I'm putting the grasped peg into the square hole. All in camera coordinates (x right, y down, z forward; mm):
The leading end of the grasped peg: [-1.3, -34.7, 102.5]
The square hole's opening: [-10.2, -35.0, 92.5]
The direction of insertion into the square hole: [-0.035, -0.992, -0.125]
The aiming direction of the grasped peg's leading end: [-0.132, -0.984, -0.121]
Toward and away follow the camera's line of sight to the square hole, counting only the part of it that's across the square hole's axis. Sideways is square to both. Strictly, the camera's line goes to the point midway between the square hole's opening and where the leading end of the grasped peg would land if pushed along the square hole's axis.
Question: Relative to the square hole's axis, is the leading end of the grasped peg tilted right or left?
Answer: Left
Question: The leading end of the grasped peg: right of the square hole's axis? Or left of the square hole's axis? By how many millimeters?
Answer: Right, 9 mm
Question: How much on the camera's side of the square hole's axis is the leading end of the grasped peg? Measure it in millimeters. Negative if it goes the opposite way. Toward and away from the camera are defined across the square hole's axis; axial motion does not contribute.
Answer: -10
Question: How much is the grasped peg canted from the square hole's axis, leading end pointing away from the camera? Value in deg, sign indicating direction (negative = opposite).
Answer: 0.4
